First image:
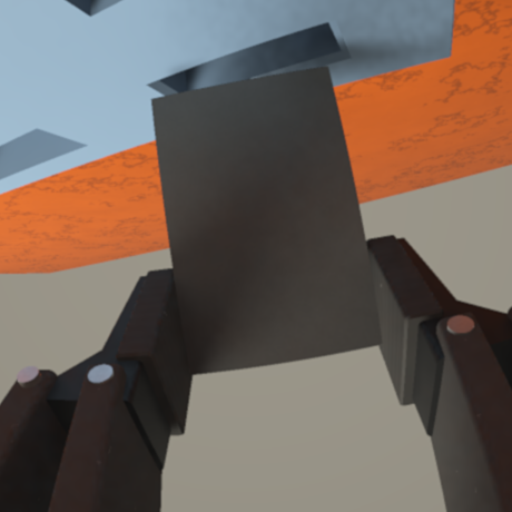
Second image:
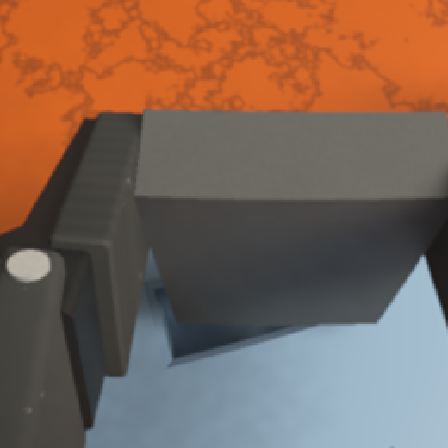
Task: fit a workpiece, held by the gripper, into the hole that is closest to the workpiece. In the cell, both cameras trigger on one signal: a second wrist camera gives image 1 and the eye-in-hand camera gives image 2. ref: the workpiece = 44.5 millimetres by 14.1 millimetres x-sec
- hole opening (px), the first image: [250, 69]
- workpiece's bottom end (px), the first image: [241, 91]
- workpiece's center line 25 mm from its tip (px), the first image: [257, 185]
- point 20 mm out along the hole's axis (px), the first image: [262, 138]
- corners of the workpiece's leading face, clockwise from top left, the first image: [150, 98], [328, 65], [323, 87], [165, 116]
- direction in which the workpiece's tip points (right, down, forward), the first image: [-0.16, -0.97, 0.17]
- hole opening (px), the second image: [262, 295]
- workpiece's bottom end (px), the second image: [277, 296]
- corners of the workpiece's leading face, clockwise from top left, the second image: [180, 265], [373, 266], [377, 323], [176, 323]
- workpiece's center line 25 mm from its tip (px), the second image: [283, 258]
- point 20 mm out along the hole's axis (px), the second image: [265, 272]
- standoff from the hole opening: 6.9 mm
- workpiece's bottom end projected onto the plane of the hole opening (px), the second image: [275, 303]
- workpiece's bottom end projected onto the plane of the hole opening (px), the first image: [237, 68]
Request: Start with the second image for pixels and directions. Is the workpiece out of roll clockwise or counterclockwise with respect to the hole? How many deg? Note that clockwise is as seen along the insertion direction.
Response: 17.6° clockwise
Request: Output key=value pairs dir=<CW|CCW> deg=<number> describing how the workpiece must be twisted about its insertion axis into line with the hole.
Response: dir=CCW deg=17.6
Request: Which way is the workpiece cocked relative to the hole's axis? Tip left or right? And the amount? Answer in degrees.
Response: 0.6° right
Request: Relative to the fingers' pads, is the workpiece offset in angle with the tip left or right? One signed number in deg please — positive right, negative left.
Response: 1.2
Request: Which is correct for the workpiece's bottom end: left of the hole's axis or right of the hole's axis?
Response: right
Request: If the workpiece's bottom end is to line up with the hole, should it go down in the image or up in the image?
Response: up
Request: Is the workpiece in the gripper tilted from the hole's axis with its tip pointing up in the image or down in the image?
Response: down
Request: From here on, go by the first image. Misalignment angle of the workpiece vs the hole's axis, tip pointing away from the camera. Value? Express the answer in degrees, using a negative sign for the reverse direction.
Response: -2.5
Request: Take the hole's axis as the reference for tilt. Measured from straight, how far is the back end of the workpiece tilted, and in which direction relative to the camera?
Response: 2.5°, away from the camera
